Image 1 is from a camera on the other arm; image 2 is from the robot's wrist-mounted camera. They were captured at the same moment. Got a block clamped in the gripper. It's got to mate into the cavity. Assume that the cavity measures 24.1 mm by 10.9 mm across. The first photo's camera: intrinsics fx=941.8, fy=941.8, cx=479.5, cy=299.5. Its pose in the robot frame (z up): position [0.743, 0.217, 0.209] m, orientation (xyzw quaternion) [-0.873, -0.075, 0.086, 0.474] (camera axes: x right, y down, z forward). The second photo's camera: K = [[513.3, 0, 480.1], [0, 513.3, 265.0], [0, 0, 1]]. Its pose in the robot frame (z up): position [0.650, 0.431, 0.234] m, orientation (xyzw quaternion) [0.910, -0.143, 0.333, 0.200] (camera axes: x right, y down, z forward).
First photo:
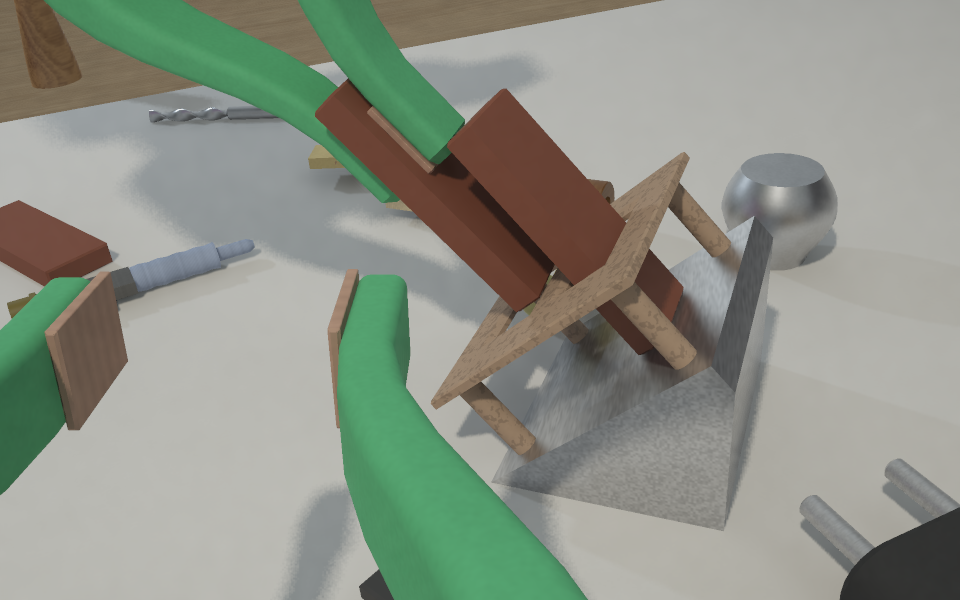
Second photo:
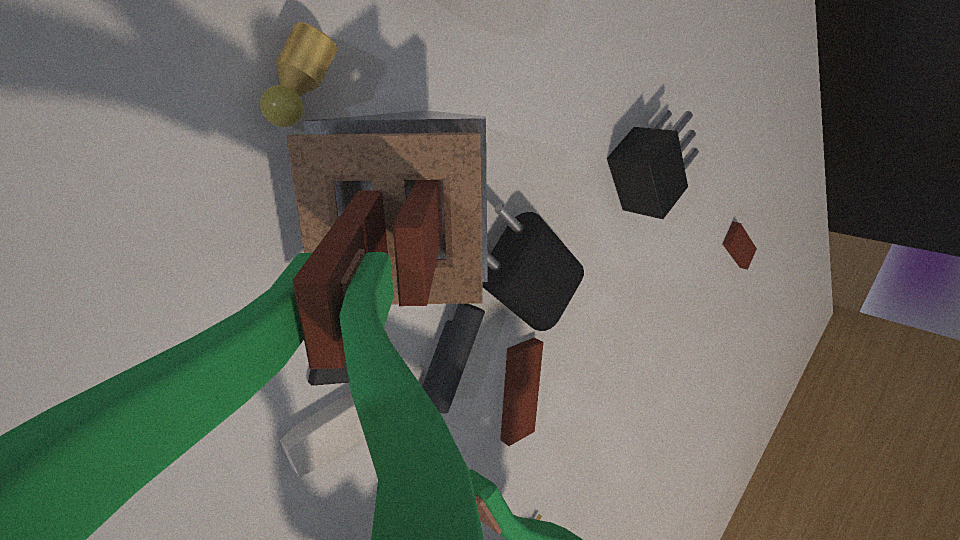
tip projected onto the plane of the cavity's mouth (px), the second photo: (374, 222)
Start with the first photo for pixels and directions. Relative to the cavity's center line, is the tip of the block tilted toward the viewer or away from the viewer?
away
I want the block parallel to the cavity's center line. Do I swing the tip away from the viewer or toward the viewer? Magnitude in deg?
toward, 3°
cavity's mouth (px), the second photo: (356, 223)
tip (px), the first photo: (542, 278)
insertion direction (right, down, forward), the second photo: [0.00, -0.37, 0.93]
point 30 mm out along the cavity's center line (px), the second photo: (326, 261)
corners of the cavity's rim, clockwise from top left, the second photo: (331, 181), (371, 181), (378, 262), (341, 262)
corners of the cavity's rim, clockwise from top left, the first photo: (527, 278), (562, 253), (526, 314), (489, 338)
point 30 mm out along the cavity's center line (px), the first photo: (427, 188)
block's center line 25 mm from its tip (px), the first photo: (455, 192)
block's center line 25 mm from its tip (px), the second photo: (354, 260)
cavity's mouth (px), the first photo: (527, 295)
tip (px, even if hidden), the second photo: (374, 223)
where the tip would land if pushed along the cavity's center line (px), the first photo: (545, 282)
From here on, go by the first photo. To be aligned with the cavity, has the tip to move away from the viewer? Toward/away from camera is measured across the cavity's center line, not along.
yes
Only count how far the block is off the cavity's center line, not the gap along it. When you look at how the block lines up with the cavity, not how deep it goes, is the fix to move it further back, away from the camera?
Yes
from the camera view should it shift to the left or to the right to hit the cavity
to the left
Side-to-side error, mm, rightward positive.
4.5 mm
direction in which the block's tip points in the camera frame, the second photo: [0.01, -0.43, 0.90]
